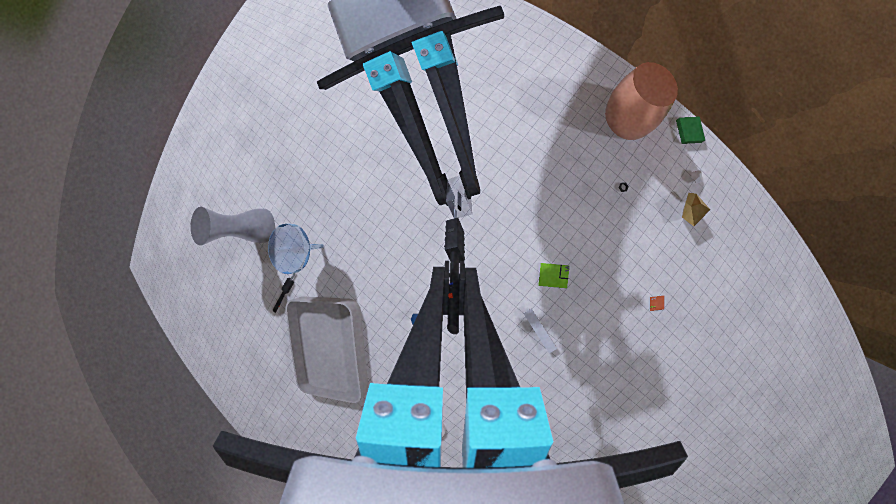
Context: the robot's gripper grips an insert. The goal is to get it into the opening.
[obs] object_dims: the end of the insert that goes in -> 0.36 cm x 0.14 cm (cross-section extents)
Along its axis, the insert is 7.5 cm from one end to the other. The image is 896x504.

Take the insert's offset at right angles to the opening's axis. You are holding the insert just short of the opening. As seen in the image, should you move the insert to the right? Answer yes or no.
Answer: Yes
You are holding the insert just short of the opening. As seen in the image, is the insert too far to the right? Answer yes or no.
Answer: No
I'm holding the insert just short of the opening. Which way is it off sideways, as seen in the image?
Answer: Left.
